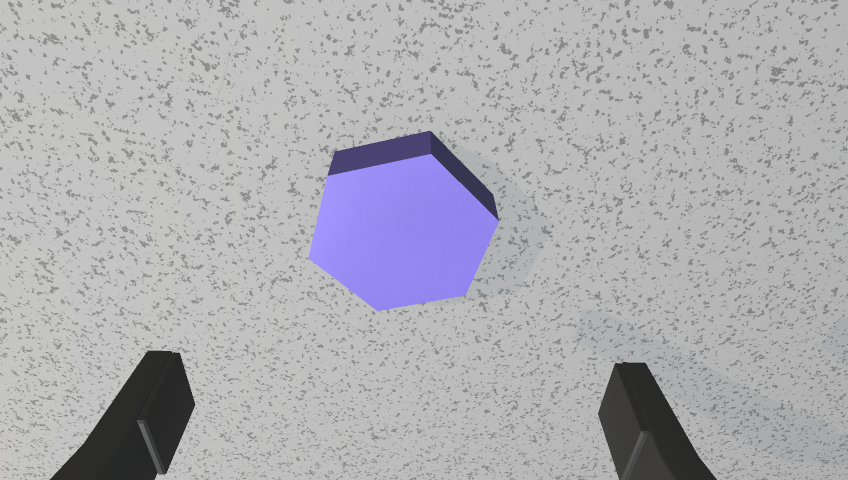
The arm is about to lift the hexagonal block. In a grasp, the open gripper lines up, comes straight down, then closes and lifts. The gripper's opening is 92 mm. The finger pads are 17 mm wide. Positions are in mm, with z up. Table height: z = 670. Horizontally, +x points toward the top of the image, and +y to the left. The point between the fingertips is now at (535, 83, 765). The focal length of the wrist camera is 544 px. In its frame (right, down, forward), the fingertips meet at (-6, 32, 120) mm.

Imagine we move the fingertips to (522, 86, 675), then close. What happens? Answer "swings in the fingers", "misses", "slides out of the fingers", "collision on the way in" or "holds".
holds
